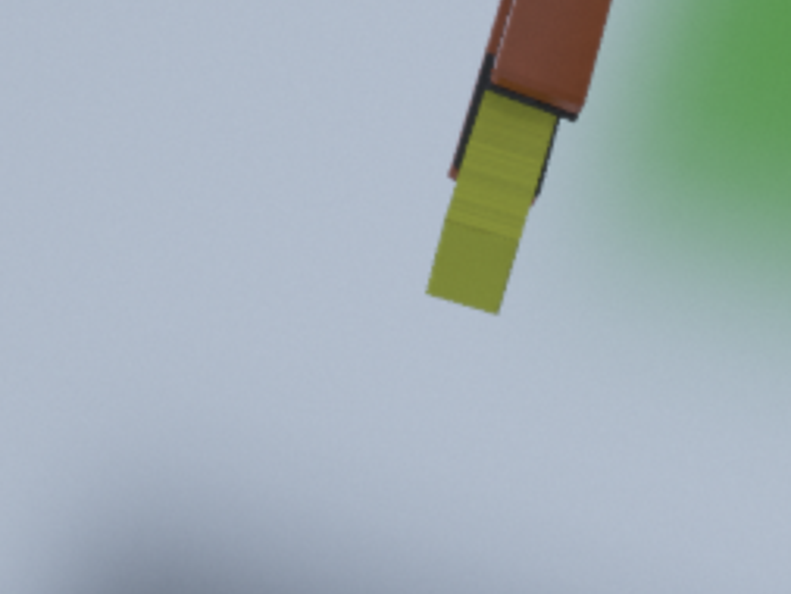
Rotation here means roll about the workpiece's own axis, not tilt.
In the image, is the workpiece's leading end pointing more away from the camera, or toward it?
toward

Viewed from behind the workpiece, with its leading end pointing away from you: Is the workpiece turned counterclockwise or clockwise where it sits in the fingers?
clockwise

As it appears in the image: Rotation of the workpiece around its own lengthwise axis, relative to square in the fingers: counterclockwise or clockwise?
counterclockwise
